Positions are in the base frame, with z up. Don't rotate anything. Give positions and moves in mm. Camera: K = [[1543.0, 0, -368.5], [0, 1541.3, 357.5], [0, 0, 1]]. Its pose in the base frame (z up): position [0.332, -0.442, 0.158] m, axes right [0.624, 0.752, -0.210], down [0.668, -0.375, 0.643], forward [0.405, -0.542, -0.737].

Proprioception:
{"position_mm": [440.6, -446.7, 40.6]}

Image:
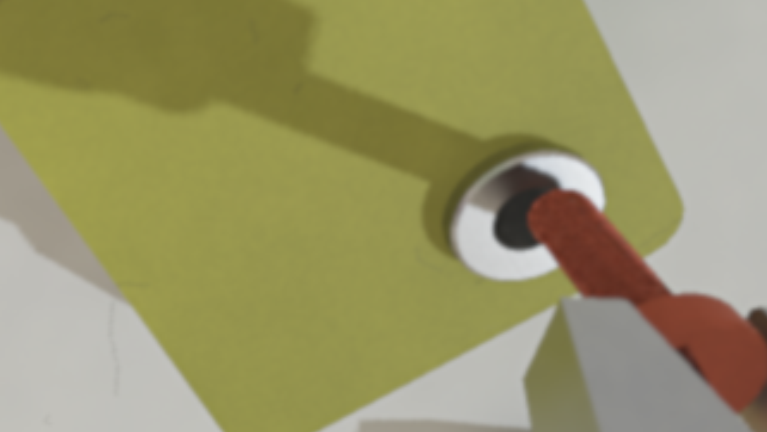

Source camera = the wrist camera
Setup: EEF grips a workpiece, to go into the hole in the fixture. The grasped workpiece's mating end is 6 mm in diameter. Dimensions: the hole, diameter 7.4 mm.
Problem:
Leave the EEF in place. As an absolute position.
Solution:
[440.6, -446.7, 40.6]

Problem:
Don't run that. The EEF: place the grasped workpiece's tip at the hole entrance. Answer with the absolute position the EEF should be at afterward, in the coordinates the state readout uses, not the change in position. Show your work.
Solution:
Now at [440.6, -446.7, 40.6]
Move by [0.1, -2.7, -1.0]
x: 440.6 + 0.1 = 440.7
y: -446.7 - 2.7 = -449.4
z: 40.6 - 1.0 = 39.6
Final answer: [440.7, -449.4, 39.6]
